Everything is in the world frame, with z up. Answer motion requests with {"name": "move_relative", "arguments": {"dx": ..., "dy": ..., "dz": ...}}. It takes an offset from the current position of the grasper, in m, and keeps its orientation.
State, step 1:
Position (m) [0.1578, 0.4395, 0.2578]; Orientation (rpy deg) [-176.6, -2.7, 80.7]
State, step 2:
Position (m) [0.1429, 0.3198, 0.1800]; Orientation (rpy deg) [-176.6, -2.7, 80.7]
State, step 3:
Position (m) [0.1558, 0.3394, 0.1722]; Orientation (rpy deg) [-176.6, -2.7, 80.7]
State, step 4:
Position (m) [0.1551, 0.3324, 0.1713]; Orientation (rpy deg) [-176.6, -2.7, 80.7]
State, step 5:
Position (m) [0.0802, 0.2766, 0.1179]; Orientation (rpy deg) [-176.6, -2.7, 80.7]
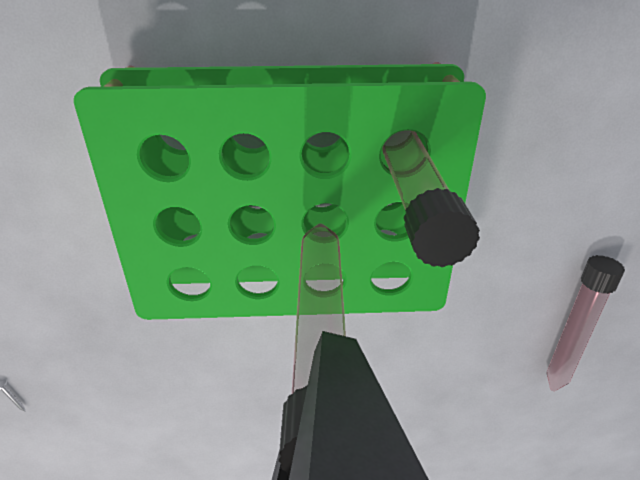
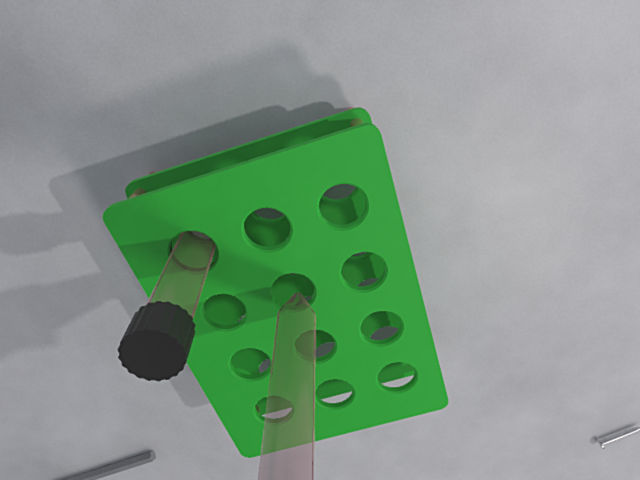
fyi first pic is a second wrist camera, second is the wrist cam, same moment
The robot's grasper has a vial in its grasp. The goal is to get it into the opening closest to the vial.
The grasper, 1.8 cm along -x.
{"name": "move_relative", "arguments": {"dx": -0.0180, "dy": 0.0000, "dz": 0.0000}}
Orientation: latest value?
[-176.6, -2.7, 80.7]
